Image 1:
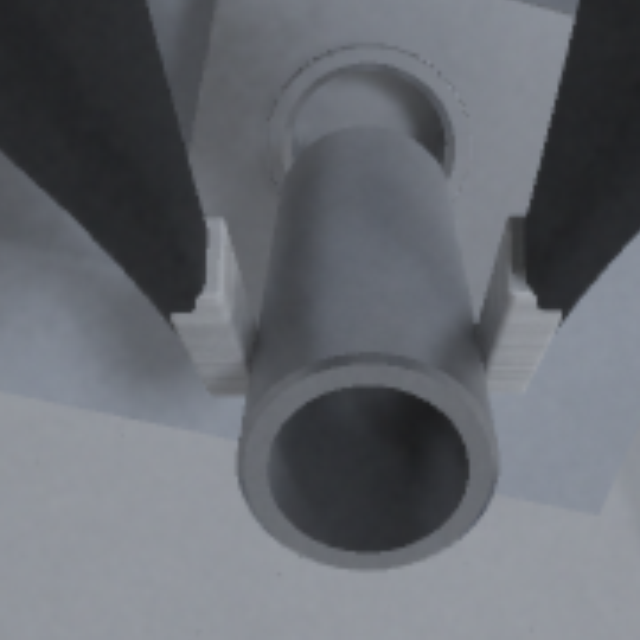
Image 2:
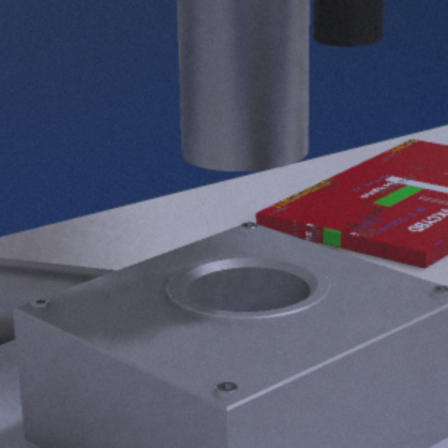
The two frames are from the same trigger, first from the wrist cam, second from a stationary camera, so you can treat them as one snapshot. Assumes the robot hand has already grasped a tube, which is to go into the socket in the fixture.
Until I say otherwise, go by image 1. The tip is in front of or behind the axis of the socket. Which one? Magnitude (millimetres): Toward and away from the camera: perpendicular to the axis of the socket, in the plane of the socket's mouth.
1 mm in front
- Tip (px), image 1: (365, 211)
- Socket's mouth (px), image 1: (368, 151)
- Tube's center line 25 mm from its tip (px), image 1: (366, 266)
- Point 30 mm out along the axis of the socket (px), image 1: (369, 201)
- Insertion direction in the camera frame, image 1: [-0.02, -0.53, 0.85]
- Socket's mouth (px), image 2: (247, 283)
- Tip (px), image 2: (244, 151)
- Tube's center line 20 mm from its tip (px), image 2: (243, 74)
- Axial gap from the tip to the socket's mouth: 37 mm
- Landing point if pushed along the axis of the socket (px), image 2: (246, 282)
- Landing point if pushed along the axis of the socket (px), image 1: (365, 148)
